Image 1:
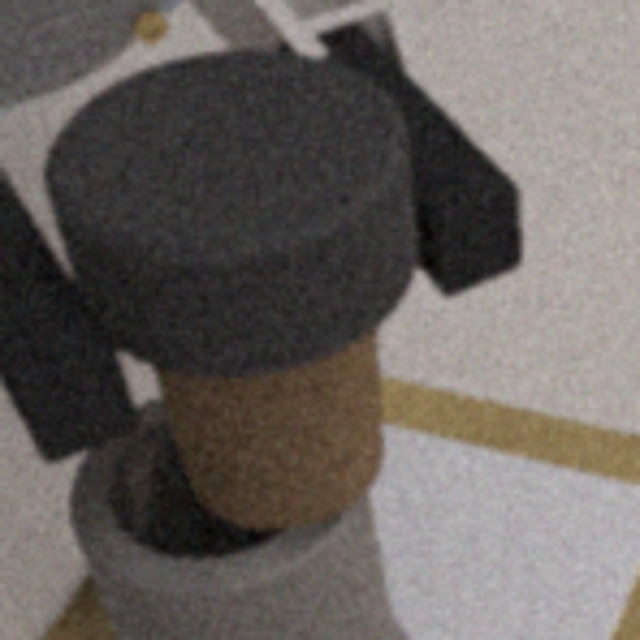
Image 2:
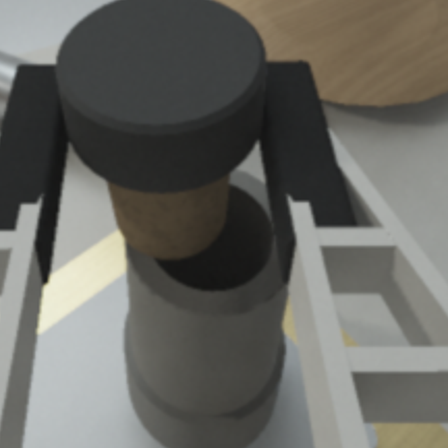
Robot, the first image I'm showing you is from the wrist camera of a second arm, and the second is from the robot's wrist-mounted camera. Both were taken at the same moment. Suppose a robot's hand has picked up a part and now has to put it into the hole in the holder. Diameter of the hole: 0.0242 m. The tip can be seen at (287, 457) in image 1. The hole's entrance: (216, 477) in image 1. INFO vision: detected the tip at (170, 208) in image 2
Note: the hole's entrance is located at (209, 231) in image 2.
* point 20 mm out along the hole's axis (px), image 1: (176, 345)
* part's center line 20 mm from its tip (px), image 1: (260, 319)
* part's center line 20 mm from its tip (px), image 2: (165, 140)
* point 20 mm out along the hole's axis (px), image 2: (213, 164)
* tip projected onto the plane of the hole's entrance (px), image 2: (170, 214)
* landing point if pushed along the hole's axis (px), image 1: (290, 470)
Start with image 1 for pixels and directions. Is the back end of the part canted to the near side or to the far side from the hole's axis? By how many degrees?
0 degrees
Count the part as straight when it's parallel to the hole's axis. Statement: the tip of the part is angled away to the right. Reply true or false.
false
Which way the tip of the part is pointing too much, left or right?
It points too much to the left.
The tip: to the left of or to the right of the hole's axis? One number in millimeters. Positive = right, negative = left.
8.2
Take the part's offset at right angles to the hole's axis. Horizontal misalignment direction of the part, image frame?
right
